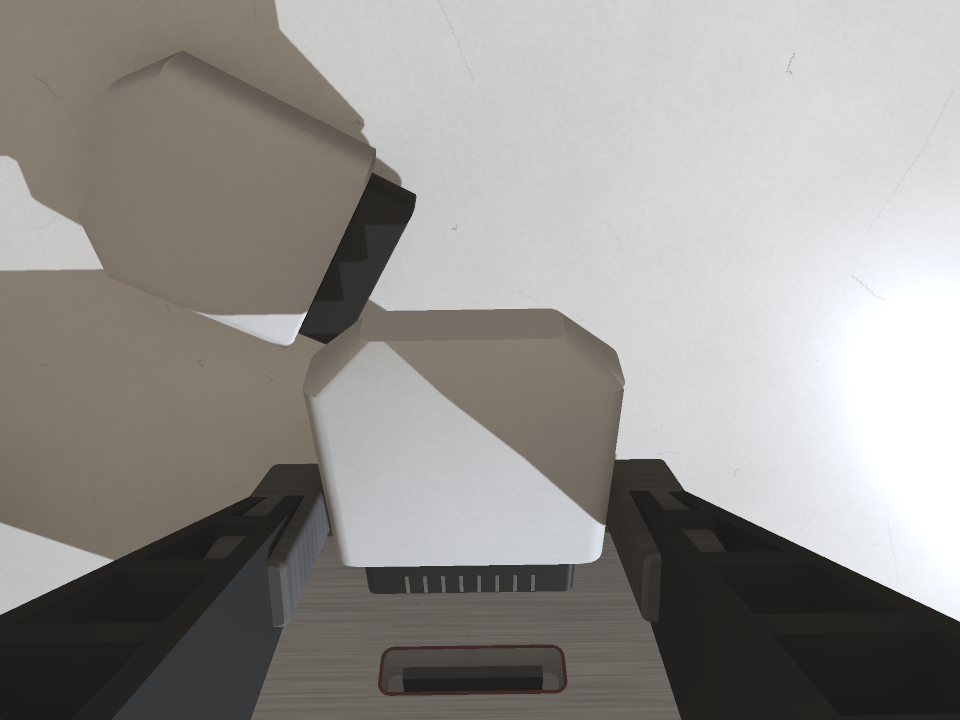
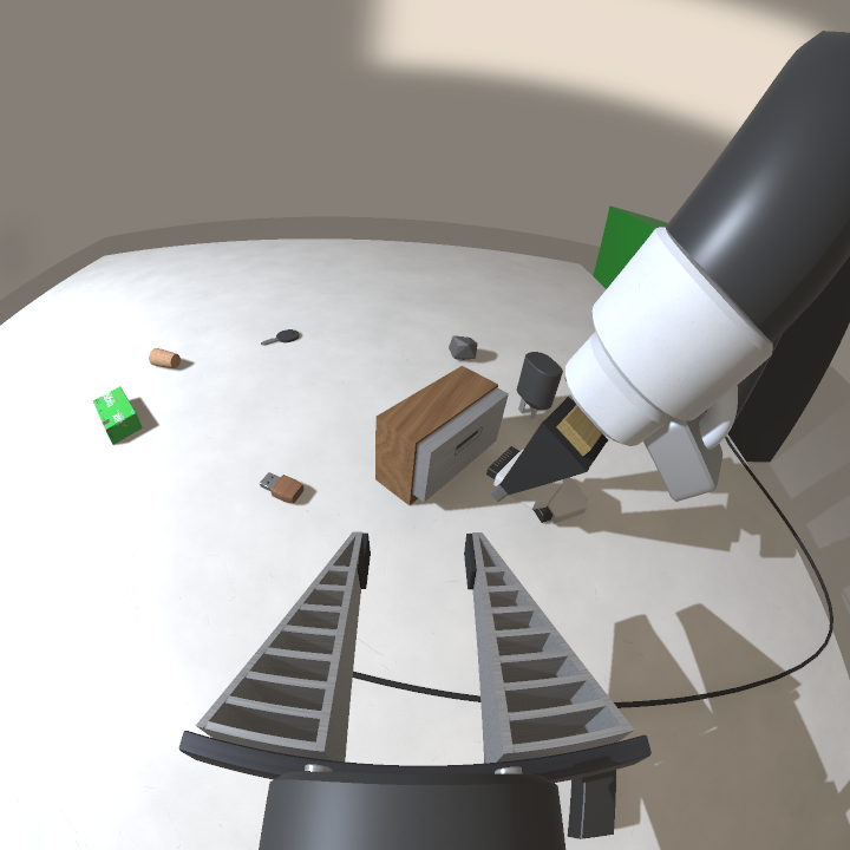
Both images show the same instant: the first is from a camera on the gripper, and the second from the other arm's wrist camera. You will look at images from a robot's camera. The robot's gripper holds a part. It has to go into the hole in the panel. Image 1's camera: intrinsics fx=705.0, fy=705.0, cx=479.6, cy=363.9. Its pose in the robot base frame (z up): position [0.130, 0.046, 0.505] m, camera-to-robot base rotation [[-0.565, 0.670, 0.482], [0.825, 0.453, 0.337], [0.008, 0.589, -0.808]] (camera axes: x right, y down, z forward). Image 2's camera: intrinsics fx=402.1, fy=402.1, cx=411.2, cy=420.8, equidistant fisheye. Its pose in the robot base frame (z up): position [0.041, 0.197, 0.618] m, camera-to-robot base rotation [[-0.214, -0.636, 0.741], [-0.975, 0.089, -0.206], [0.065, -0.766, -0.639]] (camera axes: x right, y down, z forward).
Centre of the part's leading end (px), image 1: (470, 573)
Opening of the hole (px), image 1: (472, 669)
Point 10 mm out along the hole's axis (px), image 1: (471, 634)
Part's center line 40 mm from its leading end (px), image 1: (463, 345)
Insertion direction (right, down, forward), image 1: [0.01, 0.81, 0.59]
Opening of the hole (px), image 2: (468, 440)
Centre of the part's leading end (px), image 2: (499, 459)
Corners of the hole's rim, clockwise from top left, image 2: (456, 447), (482, 426), (480, 434), (454, 455)
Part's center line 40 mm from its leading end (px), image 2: (551, 492)
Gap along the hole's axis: 0.0248 m
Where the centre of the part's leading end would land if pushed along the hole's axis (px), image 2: (468, 440)
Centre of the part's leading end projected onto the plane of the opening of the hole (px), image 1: (473, 669)
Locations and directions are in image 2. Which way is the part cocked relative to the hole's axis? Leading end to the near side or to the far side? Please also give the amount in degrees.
0°
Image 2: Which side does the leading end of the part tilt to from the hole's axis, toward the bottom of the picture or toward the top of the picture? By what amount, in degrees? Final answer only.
0°
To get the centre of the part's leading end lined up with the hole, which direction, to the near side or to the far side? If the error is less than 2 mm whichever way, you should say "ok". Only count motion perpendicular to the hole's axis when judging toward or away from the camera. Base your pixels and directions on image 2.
ok
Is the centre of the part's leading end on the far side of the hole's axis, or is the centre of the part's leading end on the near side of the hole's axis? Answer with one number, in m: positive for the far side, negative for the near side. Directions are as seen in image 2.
-0.0001
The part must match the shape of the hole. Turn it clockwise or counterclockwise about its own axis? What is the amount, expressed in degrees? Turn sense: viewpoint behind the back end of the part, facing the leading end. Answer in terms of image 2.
0°
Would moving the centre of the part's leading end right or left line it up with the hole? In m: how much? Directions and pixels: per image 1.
Left, 0.0002 m
